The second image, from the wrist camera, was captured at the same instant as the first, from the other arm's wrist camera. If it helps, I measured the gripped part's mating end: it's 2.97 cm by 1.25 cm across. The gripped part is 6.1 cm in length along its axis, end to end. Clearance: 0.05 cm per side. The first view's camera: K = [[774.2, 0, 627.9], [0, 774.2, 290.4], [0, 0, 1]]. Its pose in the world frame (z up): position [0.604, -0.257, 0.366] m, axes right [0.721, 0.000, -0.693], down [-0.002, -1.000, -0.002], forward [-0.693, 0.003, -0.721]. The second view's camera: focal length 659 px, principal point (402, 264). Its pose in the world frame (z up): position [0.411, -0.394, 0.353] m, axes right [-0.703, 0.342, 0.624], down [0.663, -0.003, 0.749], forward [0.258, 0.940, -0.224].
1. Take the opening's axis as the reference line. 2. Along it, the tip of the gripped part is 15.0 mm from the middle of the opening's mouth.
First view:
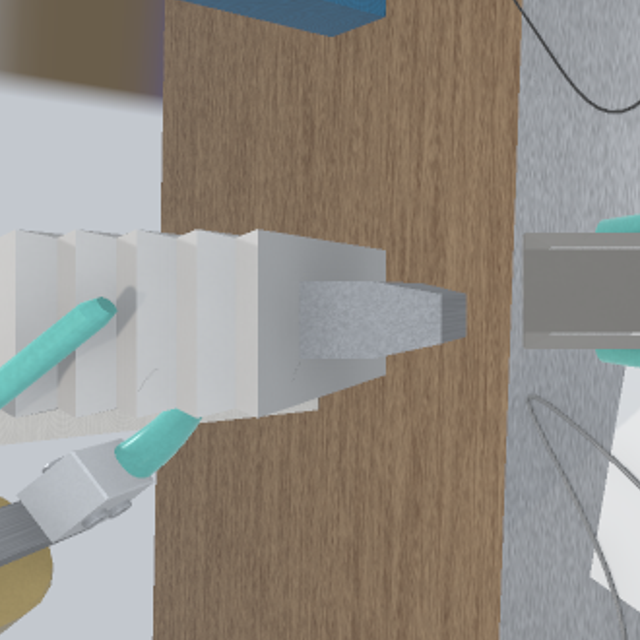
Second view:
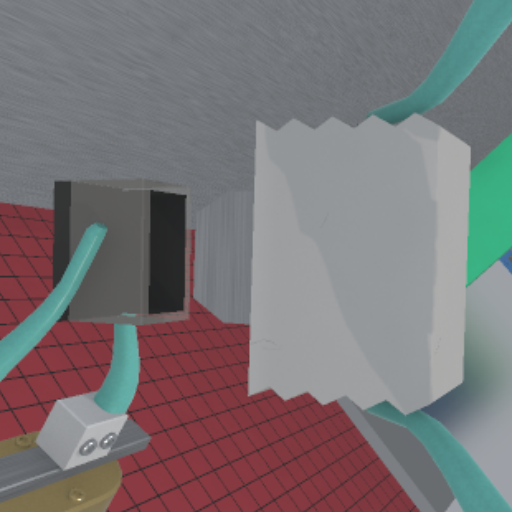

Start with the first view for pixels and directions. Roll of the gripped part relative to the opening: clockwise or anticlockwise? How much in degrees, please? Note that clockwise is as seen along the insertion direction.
0°
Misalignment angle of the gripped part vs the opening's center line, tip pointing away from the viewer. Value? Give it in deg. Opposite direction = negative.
1
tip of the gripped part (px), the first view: (454, 317)
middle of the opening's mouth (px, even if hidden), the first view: (537, 290)
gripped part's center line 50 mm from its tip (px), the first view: (180, 317)
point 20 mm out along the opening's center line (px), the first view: (428, 290)
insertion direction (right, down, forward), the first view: [1.00, 0.00, -0.02]
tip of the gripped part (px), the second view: (205, 255)
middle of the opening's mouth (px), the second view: (168, 252)
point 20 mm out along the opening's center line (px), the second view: (235, 253)
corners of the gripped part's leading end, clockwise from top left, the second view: (195, 213), (217, 216), (214, 296), (193, 297)
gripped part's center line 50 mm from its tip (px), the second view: (400, 263)
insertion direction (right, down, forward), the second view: [-0.94, -0.02, 0.34]
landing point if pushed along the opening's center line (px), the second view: (155, 254)
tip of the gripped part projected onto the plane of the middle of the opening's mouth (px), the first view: (537, 317)
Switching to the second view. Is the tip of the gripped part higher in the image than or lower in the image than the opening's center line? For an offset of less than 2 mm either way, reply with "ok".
ok
